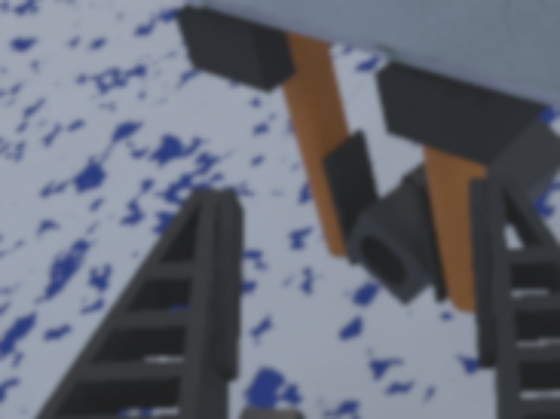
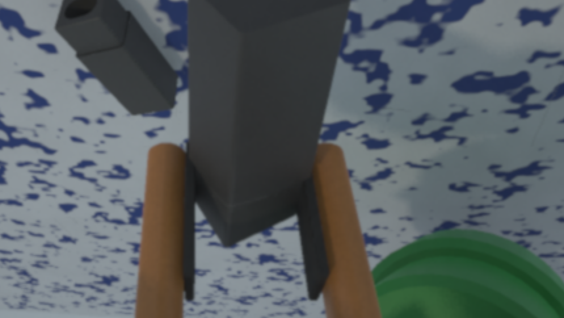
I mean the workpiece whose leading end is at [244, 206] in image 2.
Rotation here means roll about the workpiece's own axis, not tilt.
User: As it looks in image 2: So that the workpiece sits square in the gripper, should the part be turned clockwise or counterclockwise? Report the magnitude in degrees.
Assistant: 28.0° clockwise
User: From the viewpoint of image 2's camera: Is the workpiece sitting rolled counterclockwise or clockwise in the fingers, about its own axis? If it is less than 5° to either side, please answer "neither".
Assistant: Counterclockwise
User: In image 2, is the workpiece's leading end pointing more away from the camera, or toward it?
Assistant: Away
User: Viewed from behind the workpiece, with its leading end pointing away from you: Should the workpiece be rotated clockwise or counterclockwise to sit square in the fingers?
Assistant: Clockwise
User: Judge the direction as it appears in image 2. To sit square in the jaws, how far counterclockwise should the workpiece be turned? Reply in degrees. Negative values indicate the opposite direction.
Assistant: -28.0
